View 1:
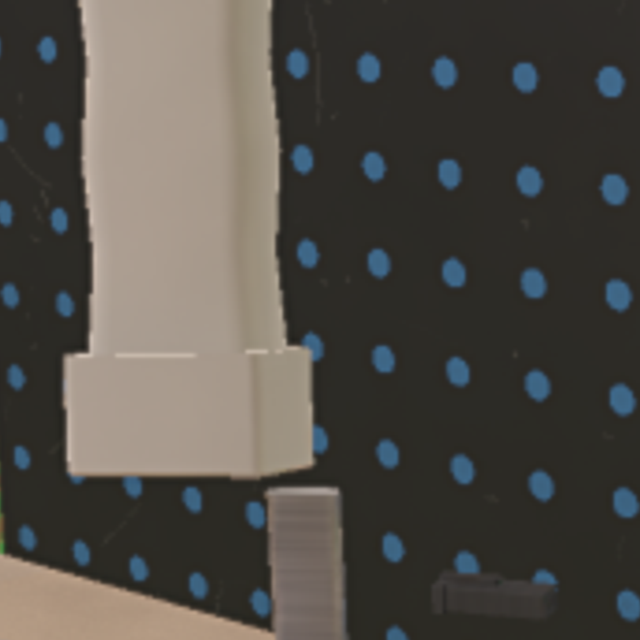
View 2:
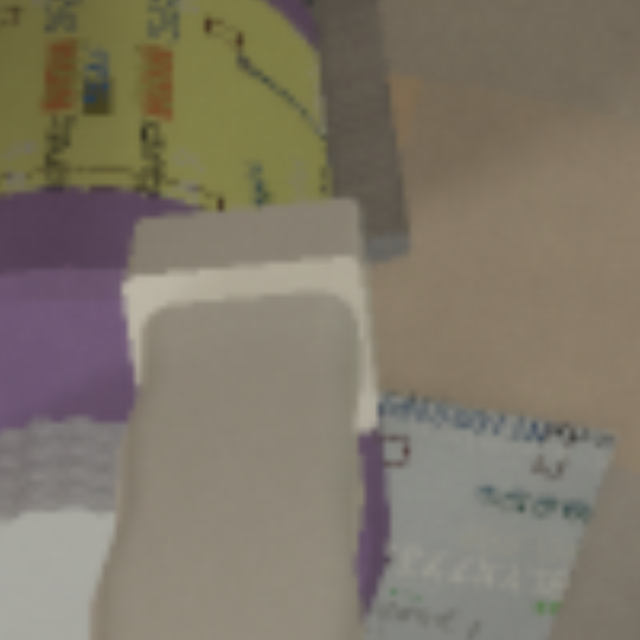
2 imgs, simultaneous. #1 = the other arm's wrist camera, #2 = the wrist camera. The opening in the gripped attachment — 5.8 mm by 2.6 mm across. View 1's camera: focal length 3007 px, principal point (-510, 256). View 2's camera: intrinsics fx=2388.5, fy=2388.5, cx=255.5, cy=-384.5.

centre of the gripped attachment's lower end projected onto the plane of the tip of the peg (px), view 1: (192, 489)
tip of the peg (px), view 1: (302, 491)

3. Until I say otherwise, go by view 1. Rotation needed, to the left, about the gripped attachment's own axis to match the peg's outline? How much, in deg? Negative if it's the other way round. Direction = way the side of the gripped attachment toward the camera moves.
-11
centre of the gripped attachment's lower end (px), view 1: (191, 470)
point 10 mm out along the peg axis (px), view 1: (295, 362)
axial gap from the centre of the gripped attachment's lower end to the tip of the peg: 1.5 mm

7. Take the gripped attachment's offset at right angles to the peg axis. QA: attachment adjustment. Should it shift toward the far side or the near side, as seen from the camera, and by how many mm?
Near side, 2.0 mm

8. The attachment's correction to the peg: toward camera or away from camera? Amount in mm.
Toward camera, 2.0 mm.
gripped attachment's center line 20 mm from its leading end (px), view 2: (243, 441)

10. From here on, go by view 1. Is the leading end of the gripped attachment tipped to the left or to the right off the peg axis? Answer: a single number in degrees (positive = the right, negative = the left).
-1

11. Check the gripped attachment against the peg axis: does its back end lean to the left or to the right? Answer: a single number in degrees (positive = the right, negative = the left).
+1
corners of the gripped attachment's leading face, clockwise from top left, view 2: (133, 217), (358, 195), (378, 361), (156, 382)
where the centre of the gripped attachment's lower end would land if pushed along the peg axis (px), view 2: (256, 276)
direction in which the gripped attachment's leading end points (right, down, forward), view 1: [0.03, 1.00, -0.01]
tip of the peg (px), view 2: (373, 251)
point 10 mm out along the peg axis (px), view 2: (384, 343)
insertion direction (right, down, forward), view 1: [0.10, 0.98, 0.16]
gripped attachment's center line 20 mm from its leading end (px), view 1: (182, 210)
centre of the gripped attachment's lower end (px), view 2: (256, 289)

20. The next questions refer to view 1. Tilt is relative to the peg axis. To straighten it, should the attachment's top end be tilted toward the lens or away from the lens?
Toward the lens, 10 degrees.

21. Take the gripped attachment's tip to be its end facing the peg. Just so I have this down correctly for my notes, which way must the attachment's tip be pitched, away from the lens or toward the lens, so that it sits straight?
Away
